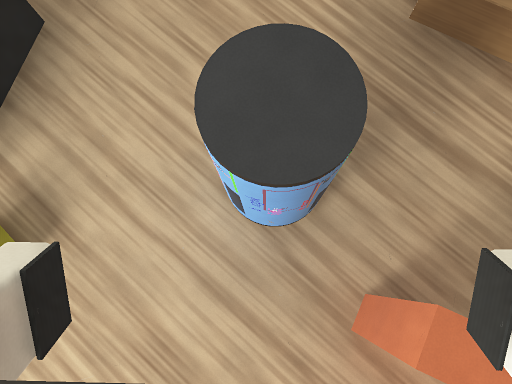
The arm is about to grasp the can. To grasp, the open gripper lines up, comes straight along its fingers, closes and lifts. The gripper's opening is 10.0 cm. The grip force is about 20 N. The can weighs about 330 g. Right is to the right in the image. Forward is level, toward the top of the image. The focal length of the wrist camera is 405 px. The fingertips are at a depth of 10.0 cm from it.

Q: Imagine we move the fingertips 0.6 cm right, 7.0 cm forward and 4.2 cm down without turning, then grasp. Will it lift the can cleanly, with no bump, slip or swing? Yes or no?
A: Yes

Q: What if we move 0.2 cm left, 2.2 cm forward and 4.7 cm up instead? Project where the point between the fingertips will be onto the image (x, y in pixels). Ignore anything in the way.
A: [253, 132]

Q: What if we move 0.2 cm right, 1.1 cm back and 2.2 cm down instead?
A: [273, 323]

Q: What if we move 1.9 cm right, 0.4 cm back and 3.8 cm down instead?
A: [322, 295]

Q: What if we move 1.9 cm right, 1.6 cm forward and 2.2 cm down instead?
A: [328, 232]
